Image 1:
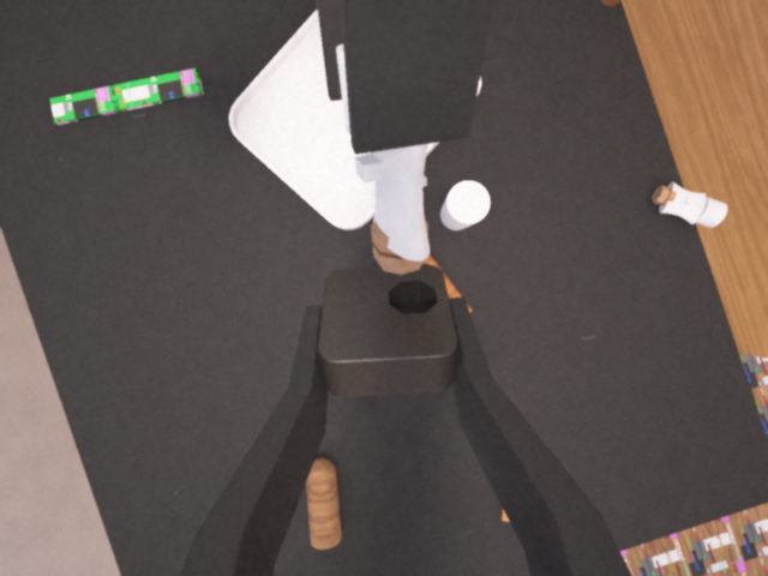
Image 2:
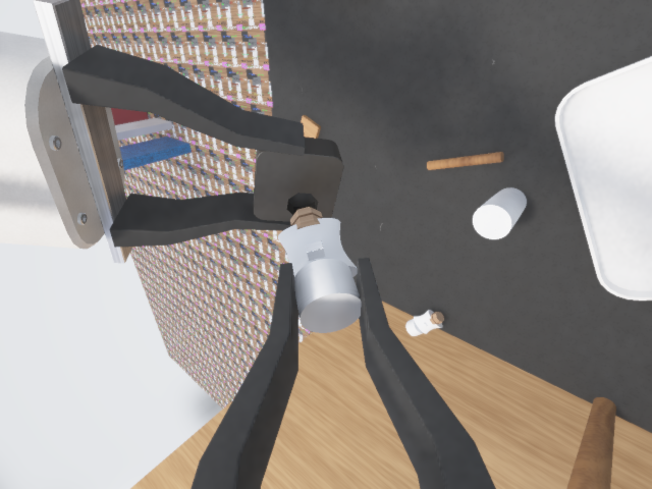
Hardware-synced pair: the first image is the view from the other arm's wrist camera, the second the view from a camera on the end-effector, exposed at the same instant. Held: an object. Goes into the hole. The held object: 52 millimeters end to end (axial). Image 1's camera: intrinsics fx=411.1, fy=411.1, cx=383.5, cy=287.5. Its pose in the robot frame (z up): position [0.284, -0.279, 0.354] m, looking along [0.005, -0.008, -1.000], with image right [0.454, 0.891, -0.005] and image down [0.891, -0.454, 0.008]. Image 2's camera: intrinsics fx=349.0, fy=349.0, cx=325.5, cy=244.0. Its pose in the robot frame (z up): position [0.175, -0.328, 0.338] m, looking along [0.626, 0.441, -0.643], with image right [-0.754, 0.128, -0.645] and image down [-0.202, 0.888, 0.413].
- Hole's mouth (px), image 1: (412, 296)
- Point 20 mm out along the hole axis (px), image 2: (306, 233)
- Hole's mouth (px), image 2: (302, 205)
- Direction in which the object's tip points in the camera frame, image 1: [0.07, 0.79, 0.61]
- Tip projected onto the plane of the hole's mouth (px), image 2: (303, 200)
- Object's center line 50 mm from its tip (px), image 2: (330, 310)
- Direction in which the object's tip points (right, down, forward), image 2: [-0.21, -0.67, 0.72]
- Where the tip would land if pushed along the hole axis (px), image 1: (401, 297)
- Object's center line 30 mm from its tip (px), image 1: (395, 152)
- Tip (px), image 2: (306, 218)
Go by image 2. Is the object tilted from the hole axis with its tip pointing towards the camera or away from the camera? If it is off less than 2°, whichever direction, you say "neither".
neither
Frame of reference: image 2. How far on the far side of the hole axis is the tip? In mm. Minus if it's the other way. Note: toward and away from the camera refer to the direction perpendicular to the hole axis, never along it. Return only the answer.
-3
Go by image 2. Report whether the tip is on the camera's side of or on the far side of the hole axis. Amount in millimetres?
Camera's side, 3 mm
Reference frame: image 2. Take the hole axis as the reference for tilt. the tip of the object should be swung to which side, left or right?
right
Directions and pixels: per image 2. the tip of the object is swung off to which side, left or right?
left
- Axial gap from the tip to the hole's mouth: 14 mm
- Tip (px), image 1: (401, 260)
